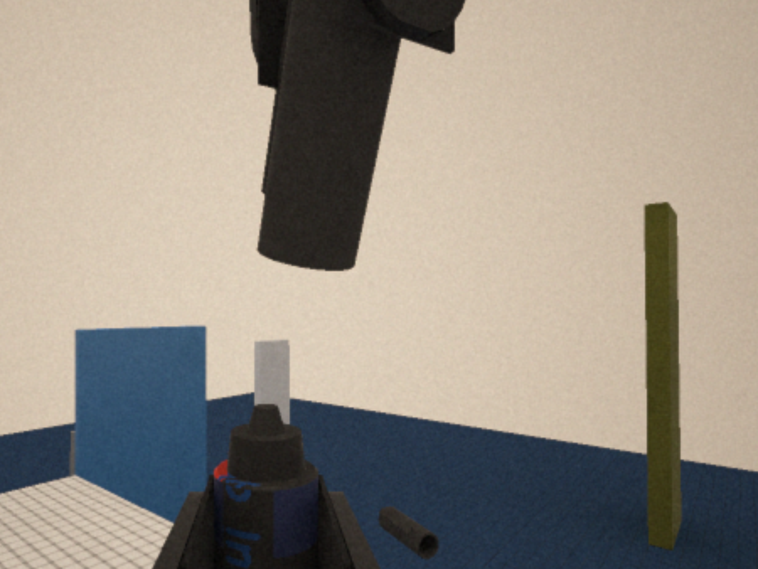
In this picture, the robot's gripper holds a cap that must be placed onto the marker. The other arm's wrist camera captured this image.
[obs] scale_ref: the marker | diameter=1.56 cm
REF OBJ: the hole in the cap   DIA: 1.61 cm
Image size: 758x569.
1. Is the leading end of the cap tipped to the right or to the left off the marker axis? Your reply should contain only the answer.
left
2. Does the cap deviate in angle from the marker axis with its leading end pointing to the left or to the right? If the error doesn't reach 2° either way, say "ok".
left
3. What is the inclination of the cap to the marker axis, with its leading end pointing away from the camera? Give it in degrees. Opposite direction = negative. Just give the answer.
16.4
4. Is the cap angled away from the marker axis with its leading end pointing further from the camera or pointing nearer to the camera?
further
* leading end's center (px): (305, 257)
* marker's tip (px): (266, 406)
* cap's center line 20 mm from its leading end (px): (323, 155)
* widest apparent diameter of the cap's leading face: 98 px
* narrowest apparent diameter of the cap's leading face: 19 px
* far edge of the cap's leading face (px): (305, 249)
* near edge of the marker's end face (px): (265, 408)
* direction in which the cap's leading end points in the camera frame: [-0.15, 0.95, 0.29]
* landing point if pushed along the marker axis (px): (305, 404)
